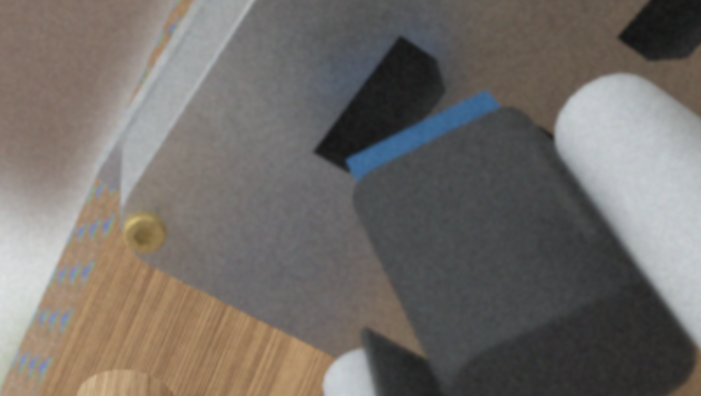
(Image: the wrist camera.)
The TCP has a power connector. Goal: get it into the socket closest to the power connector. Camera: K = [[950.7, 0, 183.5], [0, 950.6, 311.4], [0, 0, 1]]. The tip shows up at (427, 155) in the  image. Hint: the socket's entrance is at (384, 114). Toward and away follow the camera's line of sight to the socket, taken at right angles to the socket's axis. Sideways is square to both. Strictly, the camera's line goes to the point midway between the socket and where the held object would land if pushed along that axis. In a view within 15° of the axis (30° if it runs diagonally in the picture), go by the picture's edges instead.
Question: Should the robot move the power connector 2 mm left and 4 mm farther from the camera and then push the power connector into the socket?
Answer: Not yet. That move goes the wrong way. Swing the power connector's tail end 2.8° left, pivoting on its tip. Twist it 30.7° counterclockwise, as seen from its tail end. Move the power connector 2 mm left and 4 mm closer to the camera. Then slide it straight in.
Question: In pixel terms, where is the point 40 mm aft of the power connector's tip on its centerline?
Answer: (543, 328)
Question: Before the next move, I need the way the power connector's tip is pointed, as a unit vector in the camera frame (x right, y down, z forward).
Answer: [-0.09, -0.57, 0.81]
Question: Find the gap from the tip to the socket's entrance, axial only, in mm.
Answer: 9 mm
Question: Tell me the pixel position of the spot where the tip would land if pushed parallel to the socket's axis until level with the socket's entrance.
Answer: (412, 128)
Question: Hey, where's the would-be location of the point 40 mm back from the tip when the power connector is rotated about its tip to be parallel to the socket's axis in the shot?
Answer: (521, 328)
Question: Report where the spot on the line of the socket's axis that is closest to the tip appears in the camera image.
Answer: (398, 141)
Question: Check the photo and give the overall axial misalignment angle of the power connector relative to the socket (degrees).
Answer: 3.3°
